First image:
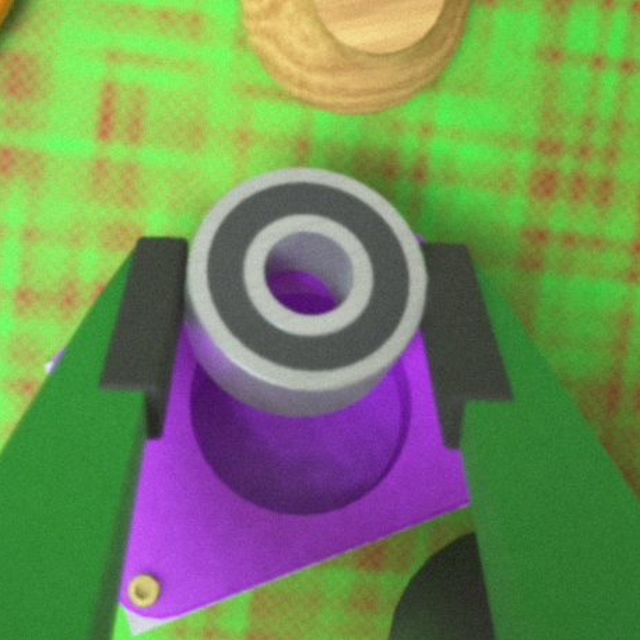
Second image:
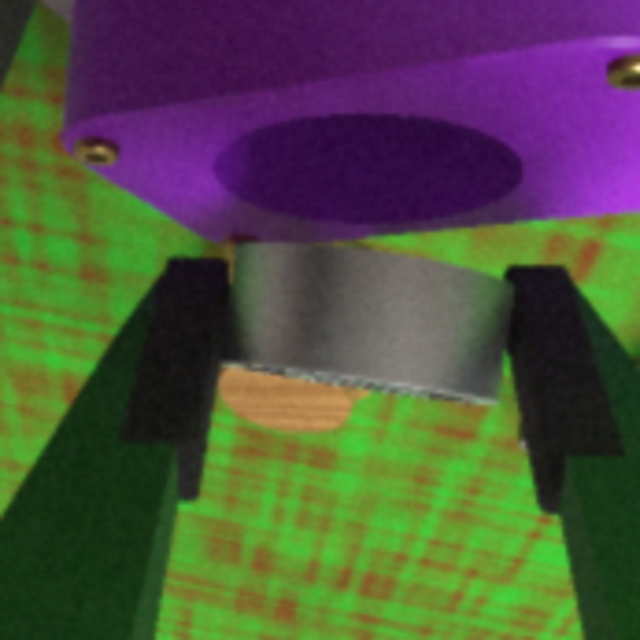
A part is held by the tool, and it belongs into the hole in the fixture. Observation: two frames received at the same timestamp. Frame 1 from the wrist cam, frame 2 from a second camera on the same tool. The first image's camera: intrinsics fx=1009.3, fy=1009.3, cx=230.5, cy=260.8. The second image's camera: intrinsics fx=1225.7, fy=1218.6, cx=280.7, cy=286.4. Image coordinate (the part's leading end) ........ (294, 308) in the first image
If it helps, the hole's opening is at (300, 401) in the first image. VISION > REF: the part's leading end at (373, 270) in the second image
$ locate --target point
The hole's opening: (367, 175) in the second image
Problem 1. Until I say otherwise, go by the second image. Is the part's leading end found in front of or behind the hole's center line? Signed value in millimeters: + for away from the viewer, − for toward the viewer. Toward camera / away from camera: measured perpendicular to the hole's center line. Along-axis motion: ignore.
13.8
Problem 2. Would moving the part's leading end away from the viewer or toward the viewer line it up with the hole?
Toward
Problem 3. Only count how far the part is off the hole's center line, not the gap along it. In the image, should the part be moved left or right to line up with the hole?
Left
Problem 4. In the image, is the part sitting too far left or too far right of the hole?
Right
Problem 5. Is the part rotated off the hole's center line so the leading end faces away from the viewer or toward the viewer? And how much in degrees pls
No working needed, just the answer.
Toward, 9°
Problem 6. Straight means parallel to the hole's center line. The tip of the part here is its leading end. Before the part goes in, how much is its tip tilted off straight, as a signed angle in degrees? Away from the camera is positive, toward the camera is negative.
-9°
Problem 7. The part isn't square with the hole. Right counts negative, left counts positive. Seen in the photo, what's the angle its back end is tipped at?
7°
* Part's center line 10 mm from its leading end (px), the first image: (304, 284)
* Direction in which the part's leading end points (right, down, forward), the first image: [-0.09, 0.39, 0.91]
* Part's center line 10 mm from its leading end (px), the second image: (362, 348)
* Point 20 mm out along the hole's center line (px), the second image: (364, 342)
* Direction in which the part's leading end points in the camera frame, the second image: [0.15, -0.98, 0.10]
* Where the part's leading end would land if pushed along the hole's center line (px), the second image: (374, 214)
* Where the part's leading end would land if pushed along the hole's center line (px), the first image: (293, 317)
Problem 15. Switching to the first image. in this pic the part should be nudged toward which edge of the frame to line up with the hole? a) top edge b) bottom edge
b
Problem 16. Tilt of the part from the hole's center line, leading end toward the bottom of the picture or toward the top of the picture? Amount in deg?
Down, 9°
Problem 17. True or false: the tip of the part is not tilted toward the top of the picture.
True
